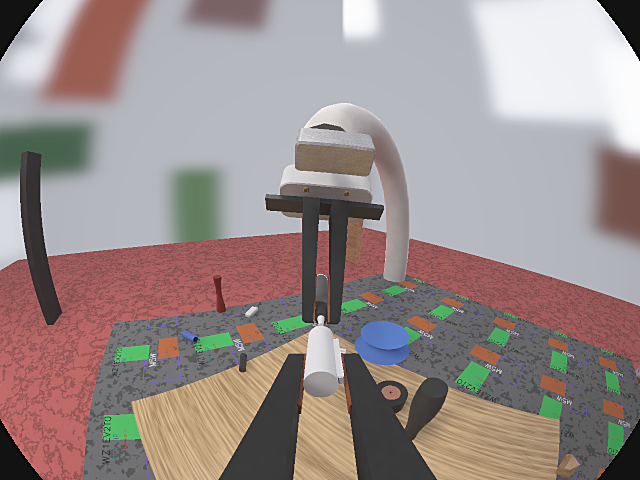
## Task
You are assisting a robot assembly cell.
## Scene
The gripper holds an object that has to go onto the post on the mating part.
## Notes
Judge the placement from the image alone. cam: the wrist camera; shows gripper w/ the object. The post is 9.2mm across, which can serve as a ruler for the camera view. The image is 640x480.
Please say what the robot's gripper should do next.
Move the object 1.5 mm away from the camera. Then guide it straight on.
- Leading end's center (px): (320, 336)
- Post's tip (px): (321, 325)
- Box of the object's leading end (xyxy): [308, 325, 333, 347]
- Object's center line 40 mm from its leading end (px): (320, 384)
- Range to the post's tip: 13.7 cm
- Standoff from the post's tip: 18.4 mm
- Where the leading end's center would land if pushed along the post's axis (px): (320, 322)
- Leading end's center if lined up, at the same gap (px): (321, 339)
